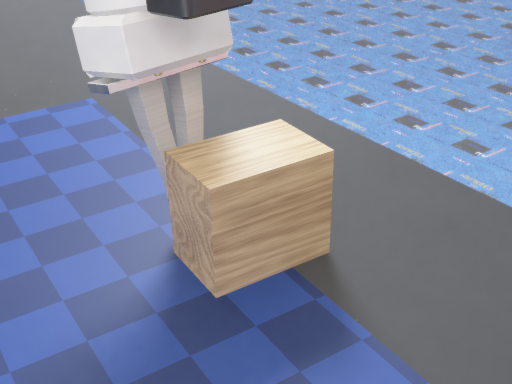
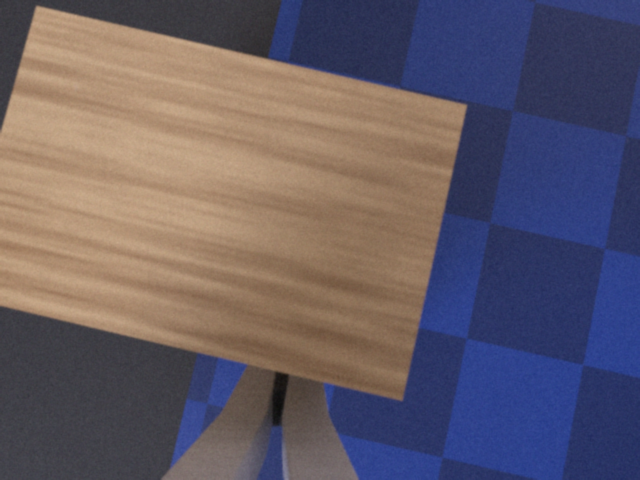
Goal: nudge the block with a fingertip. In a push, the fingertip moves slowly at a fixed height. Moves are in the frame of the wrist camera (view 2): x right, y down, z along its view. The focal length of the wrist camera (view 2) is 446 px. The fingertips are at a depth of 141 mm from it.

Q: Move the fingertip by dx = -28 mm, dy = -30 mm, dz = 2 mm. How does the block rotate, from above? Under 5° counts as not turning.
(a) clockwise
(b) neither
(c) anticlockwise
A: a
